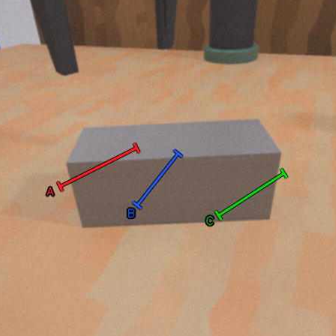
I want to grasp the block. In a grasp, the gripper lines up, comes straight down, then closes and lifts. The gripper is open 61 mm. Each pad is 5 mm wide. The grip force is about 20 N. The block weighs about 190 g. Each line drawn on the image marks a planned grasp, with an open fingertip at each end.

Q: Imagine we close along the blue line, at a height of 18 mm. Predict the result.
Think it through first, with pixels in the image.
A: Open fingertips: (137, 205) and (178, 153)
Way in: clear.
The fingers overlap it by 26 mm from their tips.
Width at the pads: 49 mm
Once gripped, the pads press on it about 25° from head-on.
Weight: about 190 g
Center of mass: (173, 171), 9 mm horizontally from the middle of where it's gripped
The pads can hold that.
Answer: It's held firmly, and lifts cleanly.
